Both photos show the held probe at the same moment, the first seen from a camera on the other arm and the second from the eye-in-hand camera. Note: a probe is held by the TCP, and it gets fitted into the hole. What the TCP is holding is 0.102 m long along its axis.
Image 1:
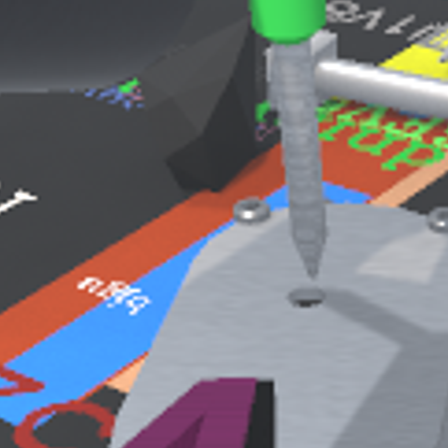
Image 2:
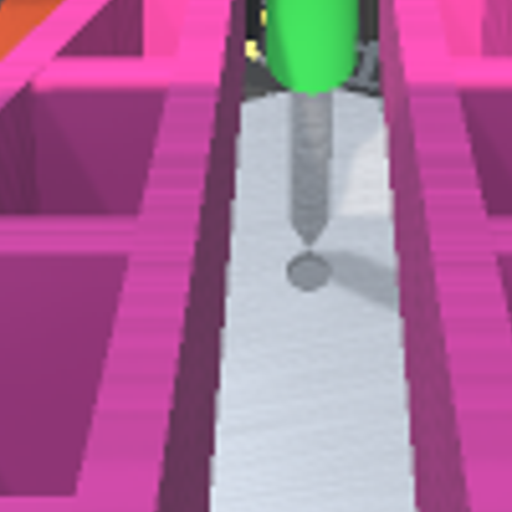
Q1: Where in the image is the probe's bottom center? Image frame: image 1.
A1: [313, 278]
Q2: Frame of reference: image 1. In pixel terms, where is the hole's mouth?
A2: [307, 296]
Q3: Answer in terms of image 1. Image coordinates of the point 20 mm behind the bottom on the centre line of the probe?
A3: [302, 156]
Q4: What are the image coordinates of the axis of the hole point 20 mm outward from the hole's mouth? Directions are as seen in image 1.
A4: [299, 167]
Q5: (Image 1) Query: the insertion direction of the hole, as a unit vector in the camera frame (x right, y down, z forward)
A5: [0.03, 0.89, 0.46]
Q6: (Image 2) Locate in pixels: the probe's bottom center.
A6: [308, 246]
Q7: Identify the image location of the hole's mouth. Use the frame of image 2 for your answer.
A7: [308, 271]
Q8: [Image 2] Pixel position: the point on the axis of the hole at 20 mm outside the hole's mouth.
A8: [308, 170]
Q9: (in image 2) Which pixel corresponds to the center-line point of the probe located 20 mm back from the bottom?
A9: [309, 158]
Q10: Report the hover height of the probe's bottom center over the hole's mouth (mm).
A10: 1.4
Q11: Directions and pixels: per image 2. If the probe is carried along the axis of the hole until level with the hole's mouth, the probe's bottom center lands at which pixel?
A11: [308, 252]
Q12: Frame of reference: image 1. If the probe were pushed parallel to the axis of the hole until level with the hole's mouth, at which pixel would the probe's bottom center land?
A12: [313, 287]
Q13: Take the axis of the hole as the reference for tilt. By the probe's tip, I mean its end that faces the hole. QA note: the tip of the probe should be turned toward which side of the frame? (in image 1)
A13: Left
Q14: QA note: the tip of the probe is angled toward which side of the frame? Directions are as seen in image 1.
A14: Right
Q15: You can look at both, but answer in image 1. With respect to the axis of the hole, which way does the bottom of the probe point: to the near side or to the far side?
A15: Far side
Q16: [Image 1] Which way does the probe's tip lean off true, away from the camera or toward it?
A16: Away
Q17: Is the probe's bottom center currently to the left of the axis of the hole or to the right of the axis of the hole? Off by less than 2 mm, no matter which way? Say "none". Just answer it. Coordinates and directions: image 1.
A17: none
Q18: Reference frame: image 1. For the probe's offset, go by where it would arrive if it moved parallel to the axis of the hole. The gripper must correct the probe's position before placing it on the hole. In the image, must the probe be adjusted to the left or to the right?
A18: To the left
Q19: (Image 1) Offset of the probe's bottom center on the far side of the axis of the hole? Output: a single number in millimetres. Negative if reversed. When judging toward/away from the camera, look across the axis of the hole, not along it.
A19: 2.4
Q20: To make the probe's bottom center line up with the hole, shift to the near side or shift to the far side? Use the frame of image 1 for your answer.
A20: Near side
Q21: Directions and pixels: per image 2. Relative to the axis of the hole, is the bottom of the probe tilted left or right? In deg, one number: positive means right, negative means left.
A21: 0
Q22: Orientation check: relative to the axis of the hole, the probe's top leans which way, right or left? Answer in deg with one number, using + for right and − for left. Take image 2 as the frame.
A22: 0
